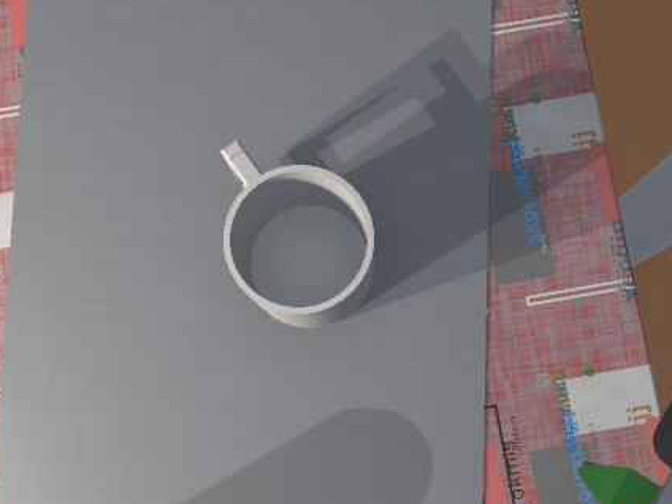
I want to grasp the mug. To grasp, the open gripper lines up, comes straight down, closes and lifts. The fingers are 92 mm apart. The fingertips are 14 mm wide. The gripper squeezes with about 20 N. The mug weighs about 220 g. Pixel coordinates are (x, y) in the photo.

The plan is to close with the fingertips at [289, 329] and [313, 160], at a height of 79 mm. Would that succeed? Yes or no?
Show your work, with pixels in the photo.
Way in: clear.
The fingers overlap it by 12 mm from their tips.
Width at the pads: 78 mm
Once gripped, the pads press on it head-on.
Weight: about 220 g
Center of mass: [299, 245], 9 mm horizontally from the middle of where it's gripped
The pads can hold that.
Answer: Yes
